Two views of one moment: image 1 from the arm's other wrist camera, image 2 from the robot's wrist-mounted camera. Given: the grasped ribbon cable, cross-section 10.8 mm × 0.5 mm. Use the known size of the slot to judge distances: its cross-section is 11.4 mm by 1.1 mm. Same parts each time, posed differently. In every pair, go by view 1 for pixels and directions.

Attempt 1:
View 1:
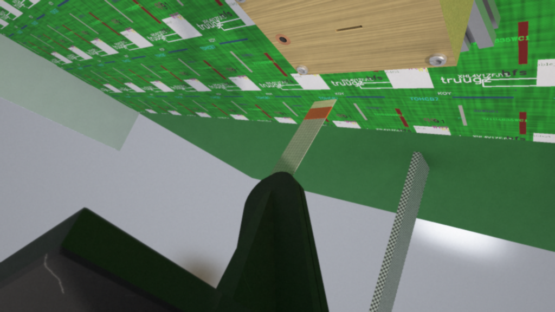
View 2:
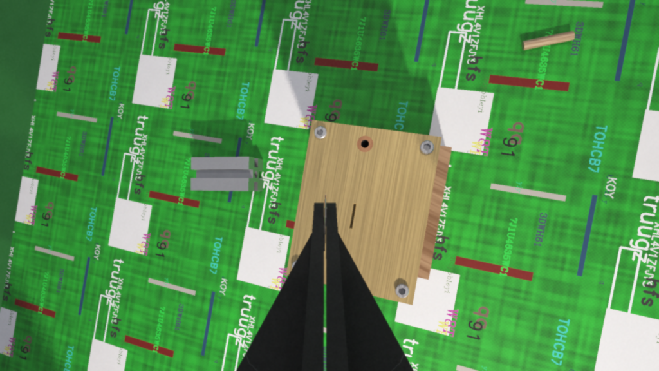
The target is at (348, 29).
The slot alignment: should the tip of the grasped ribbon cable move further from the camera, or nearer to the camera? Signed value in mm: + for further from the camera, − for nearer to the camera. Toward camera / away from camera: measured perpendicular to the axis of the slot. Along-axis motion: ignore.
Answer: -7
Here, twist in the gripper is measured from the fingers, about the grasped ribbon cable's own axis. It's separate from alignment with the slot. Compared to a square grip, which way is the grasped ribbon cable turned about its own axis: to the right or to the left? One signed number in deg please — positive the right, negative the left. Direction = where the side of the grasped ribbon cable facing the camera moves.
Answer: 2
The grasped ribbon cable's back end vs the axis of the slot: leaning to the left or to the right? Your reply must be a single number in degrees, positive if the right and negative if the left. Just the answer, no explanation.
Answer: -9
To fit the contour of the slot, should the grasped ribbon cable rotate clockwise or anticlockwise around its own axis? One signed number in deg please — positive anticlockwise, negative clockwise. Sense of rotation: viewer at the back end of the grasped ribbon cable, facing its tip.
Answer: -7
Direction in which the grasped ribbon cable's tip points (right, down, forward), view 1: [0.48, -0.77, 0.42]

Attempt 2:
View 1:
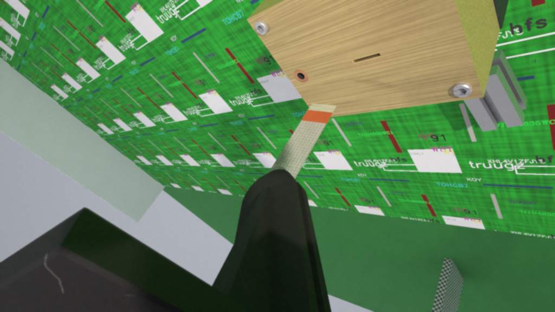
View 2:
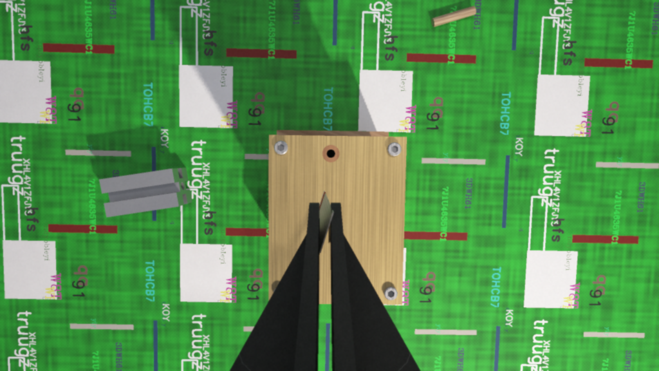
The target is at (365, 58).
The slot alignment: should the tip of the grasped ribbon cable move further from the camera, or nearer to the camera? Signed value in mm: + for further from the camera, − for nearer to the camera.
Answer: -13
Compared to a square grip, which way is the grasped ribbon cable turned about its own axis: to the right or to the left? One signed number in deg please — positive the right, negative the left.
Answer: 18
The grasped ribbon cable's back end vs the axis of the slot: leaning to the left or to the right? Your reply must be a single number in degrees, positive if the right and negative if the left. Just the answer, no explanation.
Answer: -1
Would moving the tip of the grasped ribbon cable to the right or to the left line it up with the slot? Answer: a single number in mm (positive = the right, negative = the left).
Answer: 6
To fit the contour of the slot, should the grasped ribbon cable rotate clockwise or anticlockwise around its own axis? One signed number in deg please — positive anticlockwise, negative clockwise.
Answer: 17
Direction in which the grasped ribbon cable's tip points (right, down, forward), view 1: [0.47, -0.74, 0.48]

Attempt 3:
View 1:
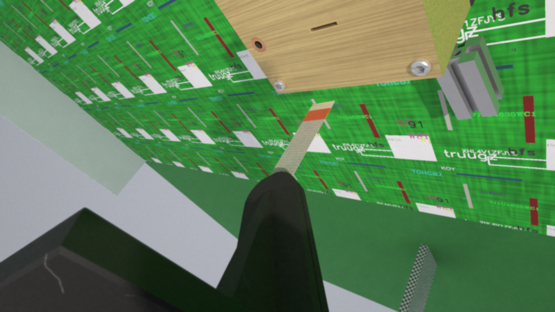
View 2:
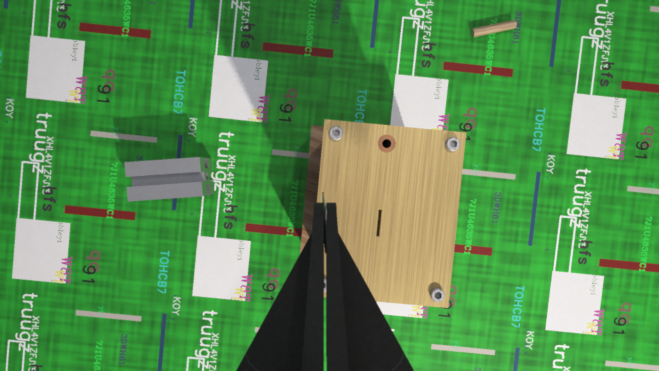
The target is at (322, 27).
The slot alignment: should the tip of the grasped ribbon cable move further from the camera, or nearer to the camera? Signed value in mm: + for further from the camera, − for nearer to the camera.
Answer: -20
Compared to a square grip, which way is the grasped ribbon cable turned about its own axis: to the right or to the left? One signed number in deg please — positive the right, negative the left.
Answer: 1
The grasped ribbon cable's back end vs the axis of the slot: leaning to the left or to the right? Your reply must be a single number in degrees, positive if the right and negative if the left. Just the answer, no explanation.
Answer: 0
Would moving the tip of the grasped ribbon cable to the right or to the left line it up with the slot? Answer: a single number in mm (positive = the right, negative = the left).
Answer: -16
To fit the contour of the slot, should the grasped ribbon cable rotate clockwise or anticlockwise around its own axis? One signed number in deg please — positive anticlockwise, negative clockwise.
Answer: -4
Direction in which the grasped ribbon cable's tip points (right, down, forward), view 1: [0.47, -0.76, 0.46]

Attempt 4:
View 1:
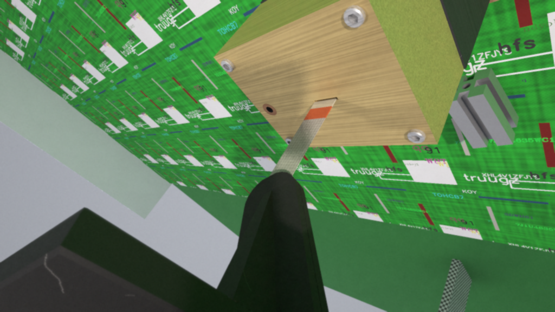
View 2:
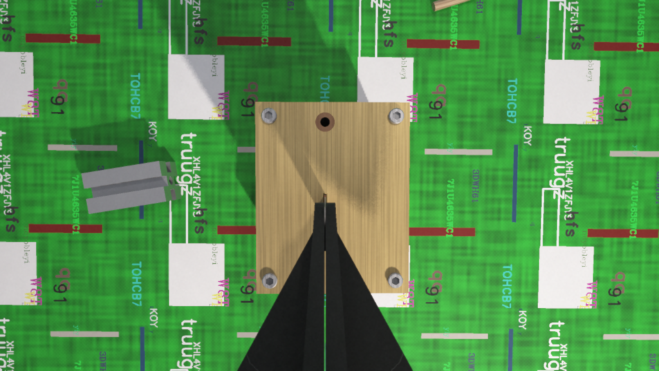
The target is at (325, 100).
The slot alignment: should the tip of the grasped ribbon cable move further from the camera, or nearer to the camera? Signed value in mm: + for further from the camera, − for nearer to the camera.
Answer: 0
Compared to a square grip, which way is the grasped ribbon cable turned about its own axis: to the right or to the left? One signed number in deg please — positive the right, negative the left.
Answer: 0
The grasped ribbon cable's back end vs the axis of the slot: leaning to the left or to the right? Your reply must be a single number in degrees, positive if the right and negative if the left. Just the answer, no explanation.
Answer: 0
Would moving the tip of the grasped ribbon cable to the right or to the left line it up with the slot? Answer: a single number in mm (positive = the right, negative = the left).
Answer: 0
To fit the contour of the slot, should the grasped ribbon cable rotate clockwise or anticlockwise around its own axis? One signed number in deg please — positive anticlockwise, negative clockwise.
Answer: 0
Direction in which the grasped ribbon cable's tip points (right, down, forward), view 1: [0.48, -0.77, 0.42]

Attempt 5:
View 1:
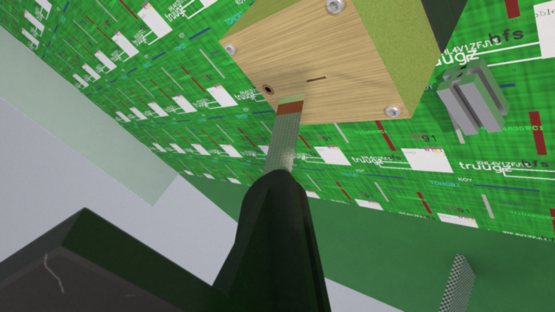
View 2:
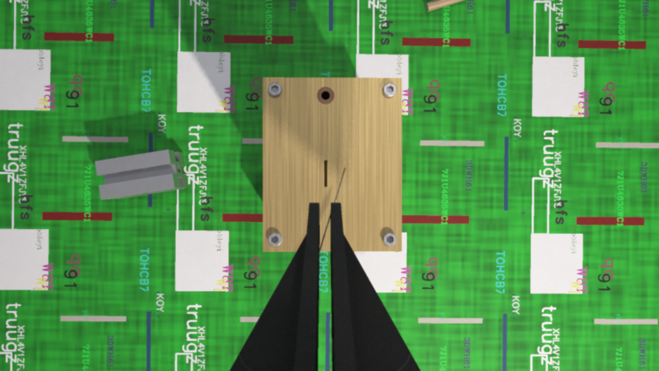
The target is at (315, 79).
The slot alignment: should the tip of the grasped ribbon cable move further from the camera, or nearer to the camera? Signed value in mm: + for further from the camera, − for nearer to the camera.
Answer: 5
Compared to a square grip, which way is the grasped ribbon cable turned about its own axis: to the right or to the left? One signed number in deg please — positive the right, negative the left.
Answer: 15
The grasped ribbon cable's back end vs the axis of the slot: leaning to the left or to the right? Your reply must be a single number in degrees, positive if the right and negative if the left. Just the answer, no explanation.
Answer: 17
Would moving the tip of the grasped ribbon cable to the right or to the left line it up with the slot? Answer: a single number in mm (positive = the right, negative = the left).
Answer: 4
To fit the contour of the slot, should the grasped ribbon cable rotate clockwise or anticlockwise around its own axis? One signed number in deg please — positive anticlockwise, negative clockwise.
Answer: 16
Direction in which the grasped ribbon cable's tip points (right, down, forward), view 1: [0.17, -0.82, 0.55]

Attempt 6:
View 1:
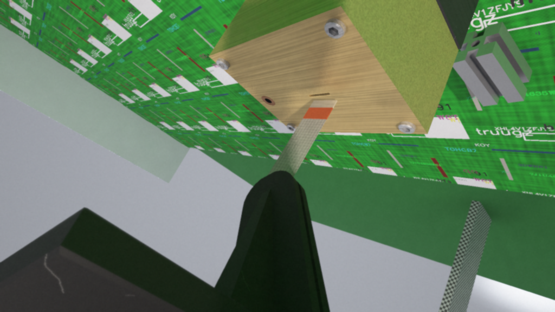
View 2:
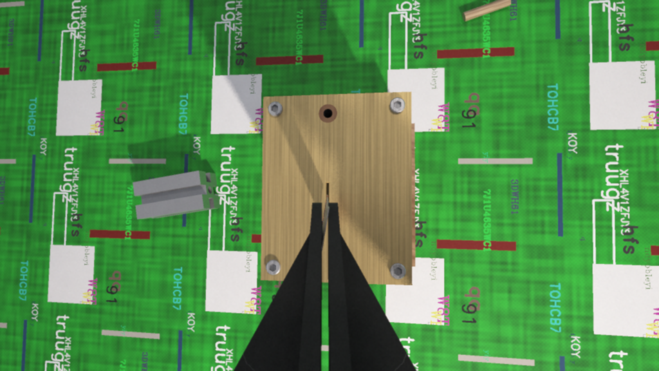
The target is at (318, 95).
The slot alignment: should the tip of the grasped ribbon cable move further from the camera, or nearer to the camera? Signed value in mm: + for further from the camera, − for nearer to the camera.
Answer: 3
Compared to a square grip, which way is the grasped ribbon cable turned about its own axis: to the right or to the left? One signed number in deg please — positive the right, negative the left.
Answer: 9
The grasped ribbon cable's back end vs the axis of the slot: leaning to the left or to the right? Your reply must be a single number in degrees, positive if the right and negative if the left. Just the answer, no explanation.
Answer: -4
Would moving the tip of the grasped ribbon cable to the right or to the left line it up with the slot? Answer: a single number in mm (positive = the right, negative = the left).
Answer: -3
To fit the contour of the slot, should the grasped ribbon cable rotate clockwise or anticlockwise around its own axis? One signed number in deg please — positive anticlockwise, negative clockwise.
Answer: 9
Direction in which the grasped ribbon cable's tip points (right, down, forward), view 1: [0.48, -0.77, 0.42]
